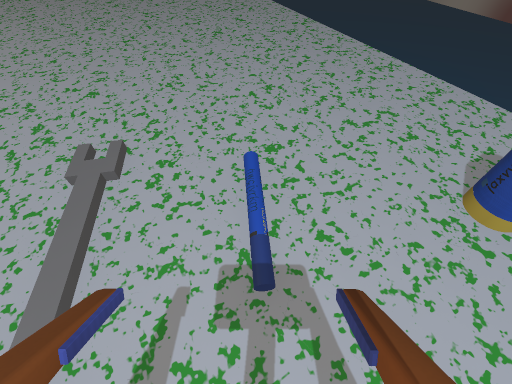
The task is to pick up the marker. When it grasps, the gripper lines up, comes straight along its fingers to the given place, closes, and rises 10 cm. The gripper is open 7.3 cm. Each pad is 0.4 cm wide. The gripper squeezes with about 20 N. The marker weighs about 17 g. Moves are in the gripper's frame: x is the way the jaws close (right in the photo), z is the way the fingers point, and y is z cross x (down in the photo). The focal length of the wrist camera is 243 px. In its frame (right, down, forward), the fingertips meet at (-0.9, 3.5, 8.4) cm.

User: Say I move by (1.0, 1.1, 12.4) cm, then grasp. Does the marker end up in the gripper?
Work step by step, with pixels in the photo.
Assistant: Open fingertips: (215, 217) and (300, 217)
Their height above the table: 1.6 cm
Way in: clear.
The fingers overlap it by 0.3 cm from their tips.
They meet a corner or a slope.
That's too steep for friction to hold.
Answer: No.

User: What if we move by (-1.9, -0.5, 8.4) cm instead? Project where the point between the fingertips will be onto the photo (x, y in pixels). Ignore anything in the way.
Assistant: (215, 211)

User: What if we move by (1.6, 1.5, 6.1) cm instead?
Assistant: (269, 255)

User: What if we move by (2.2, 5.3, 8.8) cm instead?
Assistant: (275, 286)

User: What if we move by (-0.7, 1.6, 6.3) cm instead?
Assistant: (230, 254)

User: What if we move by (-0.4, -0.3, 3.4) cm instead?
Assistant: (228, 244)

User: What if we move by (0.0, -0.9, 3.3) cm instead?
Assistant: (237, 232)
